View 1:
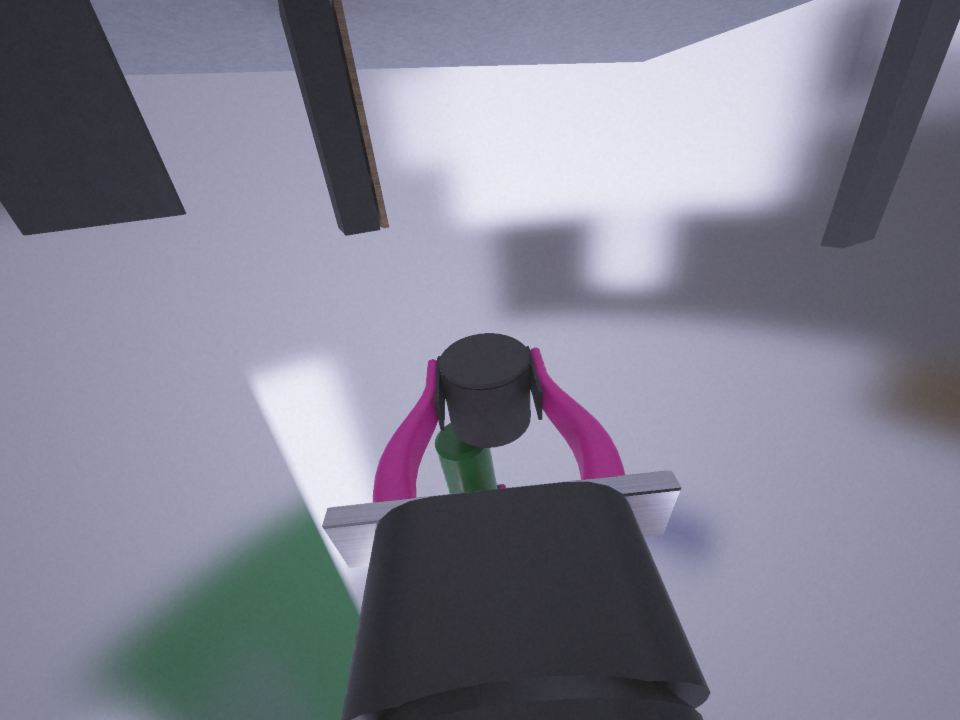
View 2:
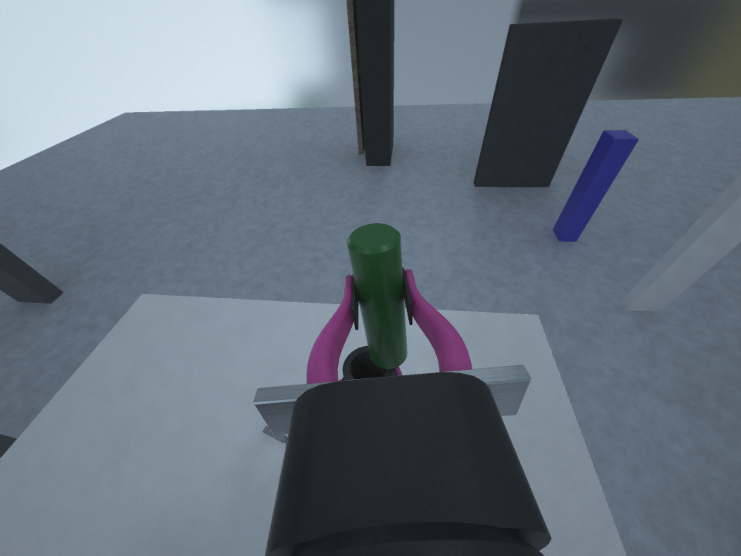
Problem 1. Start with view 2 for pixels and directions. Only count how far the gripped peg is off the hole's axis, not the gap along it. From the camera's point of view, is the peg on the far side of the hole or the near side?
The far side
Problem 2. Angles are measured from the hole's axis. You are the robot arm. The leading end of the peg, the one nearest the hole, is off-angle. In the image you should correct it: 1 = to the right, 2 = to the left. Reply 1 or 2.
2
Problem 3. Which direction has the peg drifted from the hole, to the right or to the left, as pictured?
It has drifted to the right.
